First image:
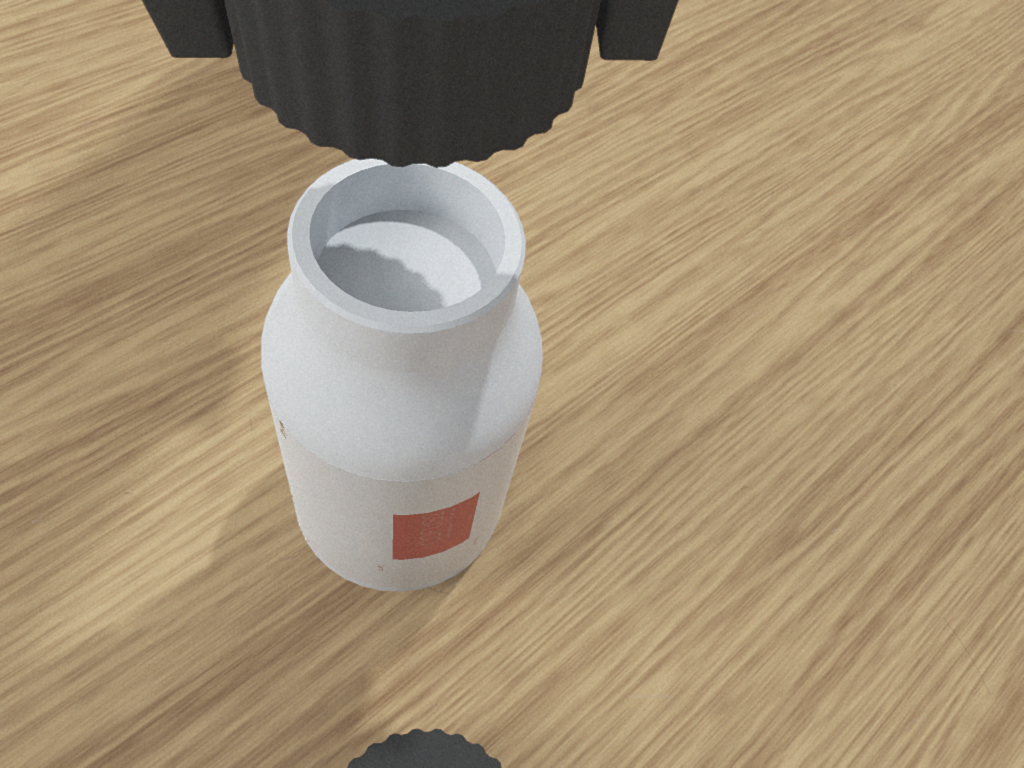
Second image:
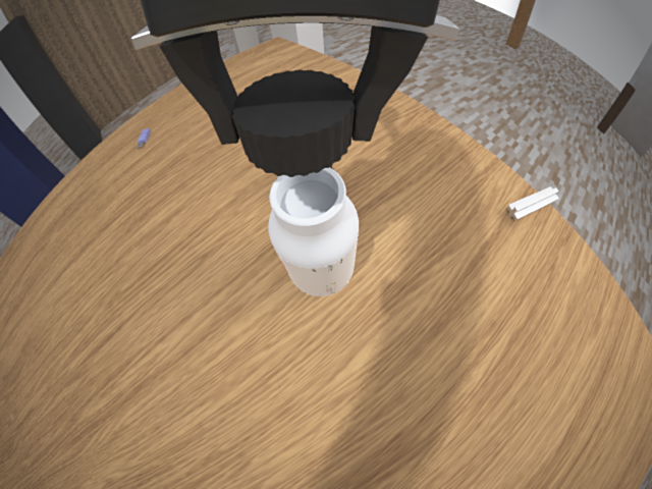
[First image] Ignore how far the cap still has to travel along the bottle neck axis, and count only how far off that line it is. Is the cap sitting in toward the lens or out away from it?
in

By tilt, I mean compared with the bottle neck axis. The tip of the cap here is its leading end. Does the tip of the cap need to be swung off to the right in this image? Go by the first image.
No.

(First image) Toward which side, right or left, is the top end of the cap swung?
left

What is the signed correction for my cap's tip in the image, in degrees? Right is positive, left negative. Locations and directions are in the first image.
-2°
